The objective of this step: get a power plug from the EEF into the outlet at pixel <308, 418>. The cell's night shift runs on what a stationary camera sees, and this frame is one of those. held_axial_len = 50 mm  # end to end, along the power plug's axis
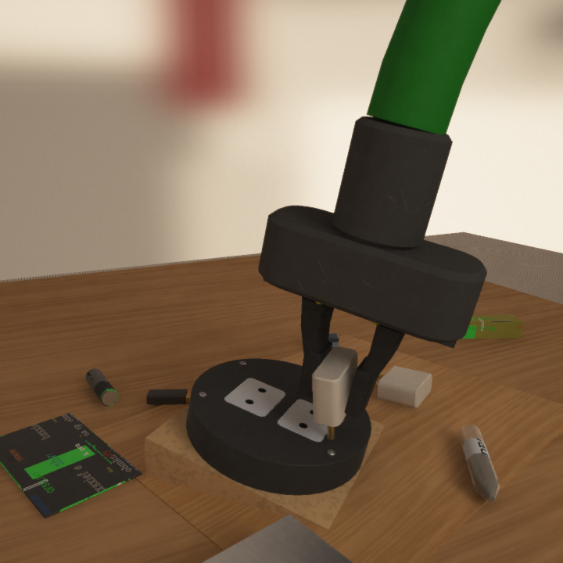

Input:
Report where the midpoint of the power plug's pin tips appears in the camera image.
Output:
[336, 429]

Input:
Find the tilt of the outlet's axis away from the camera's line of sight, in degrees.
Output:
57

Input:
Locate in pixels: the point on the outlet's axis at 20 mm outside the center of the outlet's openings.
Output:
[315, 393]

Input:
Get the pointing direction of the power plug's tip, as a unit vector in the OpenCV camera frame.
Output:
[0.04, 0.92, 0.38]

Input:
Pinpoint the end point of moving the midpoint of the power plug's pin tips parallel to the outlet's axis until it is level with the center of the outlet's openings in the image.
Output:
[335, 432]

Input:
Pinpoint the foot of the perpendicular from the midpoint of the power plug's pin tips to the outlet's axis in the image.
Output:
[309, 416]

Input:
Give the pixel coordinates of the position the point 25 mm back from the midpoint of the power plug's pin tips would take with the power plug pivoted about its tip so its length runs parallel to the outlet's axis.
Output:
[345, 396]

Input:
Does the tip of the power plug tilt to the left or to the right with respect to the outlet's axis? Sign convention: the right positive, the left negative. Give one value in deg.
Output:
13

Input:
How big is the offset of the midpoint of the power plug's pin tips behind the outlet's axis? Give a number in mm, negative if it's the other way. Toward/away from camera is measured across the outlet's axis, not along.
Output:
-5.8

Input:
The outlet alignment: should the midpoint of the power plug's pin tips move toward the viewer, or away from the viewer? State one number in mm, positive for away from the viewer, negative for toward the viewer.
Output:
5.8

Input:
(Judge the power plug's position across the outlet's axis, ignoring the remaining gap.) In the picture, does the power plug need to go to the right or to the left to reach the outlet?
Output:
It needs to go to the left.

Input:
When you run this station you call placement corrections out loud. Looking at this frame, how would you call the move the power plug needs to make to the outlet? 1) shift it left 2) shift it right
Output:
1

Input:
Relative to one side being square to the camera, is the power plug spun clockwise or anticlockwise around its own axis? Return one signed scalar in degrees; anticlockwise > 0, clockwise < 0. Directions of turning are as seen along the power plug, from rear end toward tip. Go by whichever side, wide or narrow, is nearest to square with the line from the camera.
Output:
-20

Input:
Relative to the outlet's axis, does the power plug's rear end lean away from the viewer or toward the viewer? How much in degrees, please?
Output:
5° toward

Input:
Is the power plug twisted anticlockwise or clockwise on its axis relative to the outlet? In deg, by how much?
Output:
0°
